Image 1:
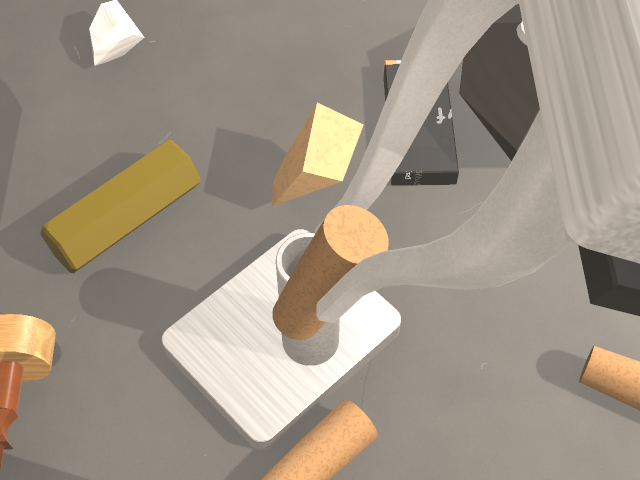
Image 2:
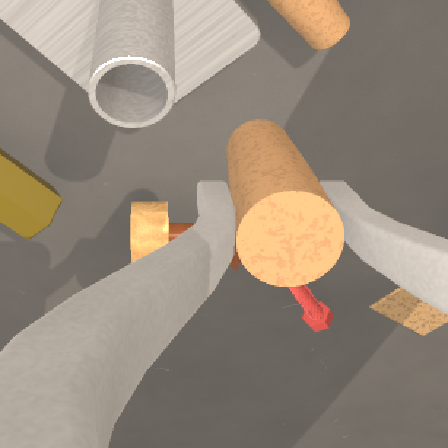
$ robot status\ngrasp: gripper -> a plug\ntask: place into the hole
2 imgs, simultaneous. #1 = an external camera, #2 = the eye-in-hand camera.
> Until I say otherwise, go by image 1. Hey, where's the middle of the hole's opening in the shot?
[308, 259]

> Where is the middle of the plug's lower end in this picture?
[296, 317]

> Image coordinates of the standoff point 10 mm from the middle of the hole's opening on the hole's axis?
[308, 243]

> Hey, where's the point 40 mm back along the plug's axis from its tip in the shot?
[347, 246]

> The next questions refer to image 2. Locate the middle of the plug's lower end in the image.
[258, 149]

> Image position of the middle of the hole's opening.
[131, 94]

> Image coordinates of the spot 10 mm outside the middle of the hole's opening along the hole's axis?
[130, 119]

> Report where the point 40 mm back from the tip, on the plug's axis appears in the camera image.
[284, 224]

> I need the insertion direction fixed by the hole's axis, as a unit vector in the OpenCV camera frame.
[0.00, -0.68, 0.74]

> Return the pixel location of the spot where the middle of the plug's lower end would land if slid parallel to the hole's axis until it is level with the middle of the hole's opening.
[251, 107]

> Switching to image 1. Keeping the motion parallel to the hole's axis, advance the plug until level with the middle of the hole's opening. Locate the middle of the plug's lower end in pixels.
[297, 342]

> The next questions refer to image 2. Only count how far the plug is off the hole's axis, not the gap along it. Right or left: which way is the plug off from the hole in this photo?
It's off to the right.

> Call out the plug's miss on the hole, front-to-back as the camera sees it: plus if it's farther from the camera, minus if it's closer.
+6.4 mm

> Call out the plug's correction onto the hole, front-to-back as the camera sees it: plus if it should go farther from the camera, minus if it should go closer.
-6.4 mm

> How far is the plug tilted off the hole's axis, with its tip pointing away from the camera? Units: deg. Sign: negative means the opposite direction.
21

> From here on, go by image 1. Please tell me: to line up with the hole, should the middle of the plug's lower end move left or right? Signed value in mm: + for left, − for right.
-4.6

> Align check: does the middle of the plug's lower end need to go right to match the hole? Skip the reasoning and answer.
yes
